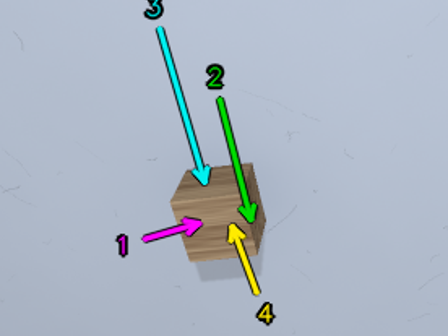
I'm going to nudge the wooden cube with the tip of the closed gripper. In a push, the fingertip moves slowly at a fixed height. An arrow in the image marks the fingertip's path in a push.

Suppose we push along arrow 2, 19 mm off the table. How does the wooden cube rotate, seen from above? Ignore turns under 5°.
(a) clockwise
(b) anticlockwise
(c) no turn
a
